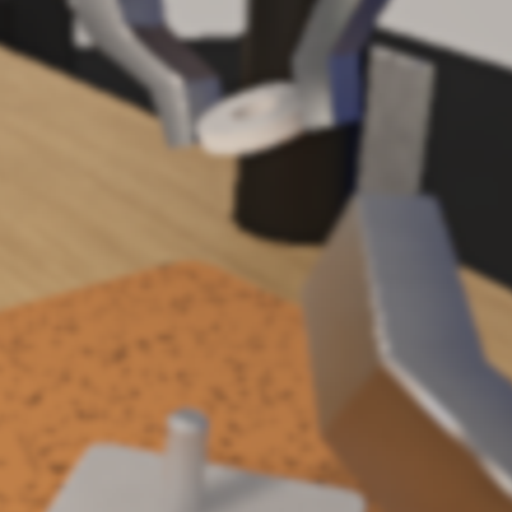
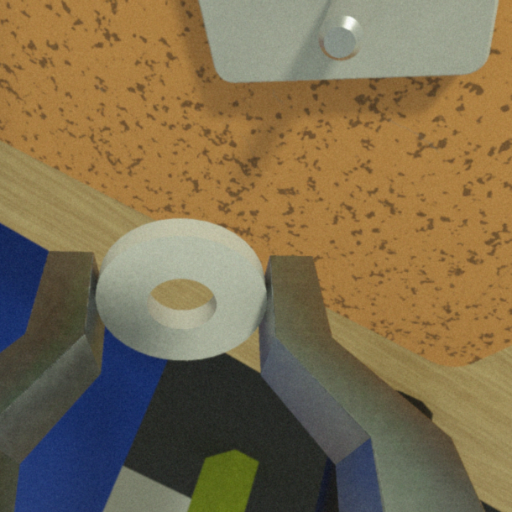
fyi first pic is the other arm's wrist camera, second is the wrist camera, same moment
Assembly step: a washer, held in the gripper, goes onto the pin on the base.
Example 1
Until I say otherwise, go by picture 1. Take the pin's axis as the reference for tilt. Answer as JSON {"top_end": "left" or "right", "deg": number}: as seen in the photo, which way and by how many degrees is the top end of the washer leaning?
{"top_end": "left", "deg": 23}
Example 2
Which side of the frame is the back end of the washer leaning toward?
Left
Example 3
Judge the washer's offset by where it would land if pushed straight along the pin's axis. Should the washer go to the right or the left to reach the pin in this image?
The left
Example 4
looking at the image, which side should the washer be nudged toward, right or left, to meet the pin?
left
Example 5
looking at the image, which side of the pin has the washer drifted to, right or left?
right
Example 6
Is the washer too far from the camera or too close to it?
Too close to the camera, by 3.8 mm.
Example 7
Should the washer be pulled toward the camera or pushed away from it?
pushed
